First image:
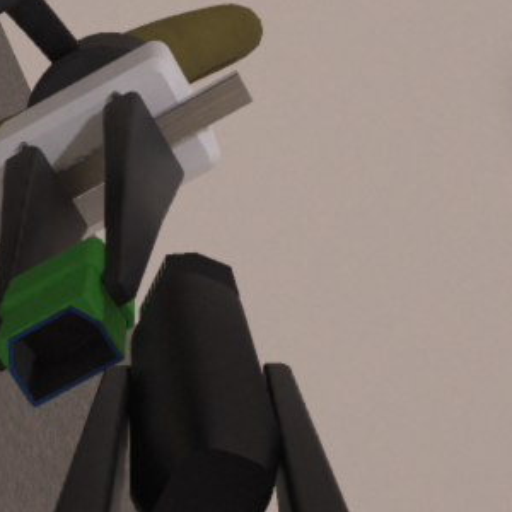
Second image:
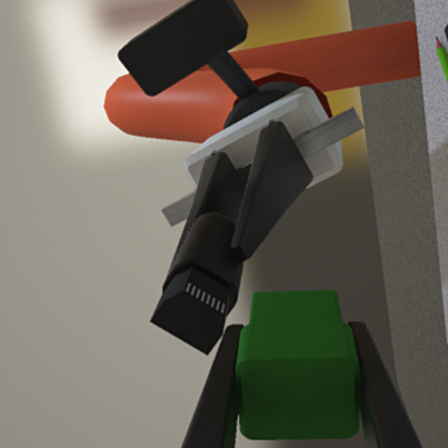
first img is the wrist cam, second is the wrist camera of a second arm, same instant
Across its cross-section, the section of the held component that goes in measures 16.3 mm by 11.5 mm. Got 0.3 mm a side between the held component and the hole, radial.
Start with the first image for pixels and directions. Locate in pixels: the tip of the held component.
[181, 293]
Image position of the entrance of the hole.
[59, 353]
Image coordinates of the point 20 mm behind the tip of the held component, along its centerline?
[191, 360]
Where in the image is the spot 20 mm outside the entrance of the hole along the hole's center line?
[43, 427]
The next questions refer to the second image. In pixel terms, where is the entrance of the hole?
[295, 318]
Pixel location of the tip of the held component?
[191, 321]
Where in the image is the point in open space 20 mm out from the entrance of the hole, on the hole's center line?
[293, 270]
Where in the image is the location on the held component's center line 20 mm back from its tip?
[205, 276]
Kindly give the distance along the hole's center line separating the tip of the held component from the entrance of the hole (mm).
0.6
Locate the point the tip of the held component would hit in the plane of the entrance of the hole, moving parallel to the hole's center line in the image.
[190, 323]
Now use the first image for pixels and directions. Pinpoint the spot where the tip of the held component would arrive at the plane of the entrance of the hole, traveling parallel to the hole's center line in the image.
[181, 291]
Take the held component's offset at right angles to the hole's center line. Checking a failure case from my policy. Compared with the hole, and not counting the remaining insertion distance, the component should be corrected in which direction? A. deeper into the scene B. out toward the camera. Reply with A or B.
A
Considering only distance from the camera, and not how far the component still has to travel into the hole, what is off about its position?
It is too close to the camera
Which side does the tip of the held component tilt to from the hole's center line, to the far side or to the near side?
Near side
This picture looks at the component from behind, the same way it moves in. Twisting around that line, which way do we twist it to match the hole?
Clockwise.
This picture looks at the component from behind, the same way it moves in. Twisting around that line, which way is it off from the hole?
Counterclockwise.
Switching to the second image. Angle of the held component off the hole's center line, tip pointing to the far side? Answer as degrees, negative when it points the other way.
-2
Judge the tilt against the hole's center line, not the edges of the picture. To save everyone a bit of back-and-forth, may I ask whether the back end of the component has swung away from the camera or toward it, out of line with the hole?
Away
